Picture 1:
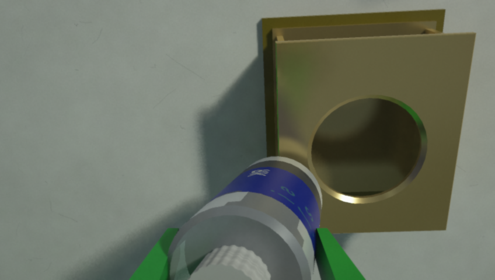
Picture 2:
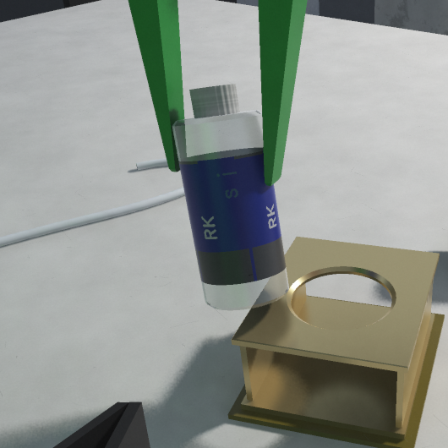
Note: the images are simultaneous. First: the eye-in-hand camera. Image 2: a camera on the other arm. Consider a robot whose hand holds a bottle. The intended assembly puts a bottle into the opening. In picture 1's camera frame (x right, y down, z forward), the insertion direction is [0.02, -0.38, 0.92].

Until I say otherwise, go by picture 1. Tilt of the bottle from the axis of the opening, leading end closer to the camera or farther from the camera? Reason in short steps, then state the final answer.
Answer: Leading end at [278, 198]
50 mm back along its center line: [258, 236]
If it were straight, that would be at [284, 272]
The difference has a component of 36.8 px closer to the camera
At about 2.43 px/mm, that's 36.8 / 2.43 = 15.1 mm
Its tail end leans asin(15.1 / 50) = 18° that way, so its leading end points farther from the camera
Answer: Farther
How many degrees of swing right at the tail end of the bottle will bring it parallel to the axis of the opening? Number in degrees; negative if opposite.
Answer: 5
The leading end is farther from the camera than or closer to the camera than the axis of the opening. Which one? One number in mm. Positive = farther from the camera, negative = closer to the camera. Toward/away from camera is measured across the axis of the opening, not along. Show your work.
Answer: Picture 1: leading end at [278, 198], opening at [366, 152]
Picture 2: leading end at [247, 297], opening at [341, 296]
Let g be the gap along the axis, d the offset away from picture 1's camera, and s the offset to the right in picture 1
s ≈ -44.3 mm
In picture 1 it looks -0.6 mm out along the axis: 0.47 g + 0.86 d + 0.21 s = -0.6
In picture 2 it looks 0.4 mm out along the axis: 0.82 g - 0.58 d = 0.4
Solving: g = 5.5 mm, d = 7.1 mm
Answer: 7.1
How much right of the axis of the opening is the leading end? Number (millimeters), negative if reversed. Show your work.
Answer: Leading end at [278, 198], opening at [366, 152]
Gap along the axis ≈ 5.8 mm
Pushed straight in, it lands at [277, 192]
Its miss has a component of 97.2 px left
Scale that way ≈ 2.2 px/mm
Offset = 97.2 / 2.2 = 44.2 mm
Answer: -44.2
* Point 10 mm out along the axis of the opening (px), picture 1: [372, 161]
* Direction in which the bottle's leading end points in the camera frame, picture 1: [0.21, -0.12, 0.97]
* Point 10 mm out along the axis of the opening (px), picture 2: [340, 279]
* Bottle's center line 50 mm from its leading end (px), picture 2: [230, 192]
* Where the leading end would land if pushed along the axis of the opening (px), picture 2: [249, 307]
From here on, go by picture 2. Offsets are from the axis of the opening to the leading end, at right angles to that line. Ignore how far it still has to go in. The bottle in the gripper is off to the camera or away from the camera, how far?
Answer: To the camera, 3.7 mm.
